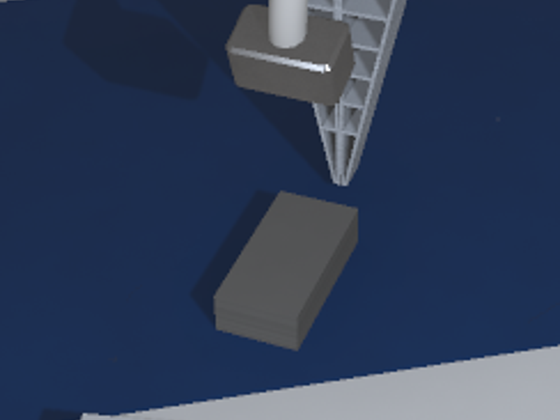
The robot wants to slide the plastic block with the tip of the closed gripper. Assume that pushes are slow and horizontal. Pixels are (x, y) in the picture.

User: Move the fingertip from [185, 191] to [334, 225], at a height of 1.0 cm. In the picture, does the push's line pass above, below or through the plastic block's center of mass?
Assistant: Above it

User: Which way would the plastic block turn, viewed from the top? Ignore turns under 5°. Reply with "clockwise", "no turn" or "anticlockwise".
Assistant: clockwise
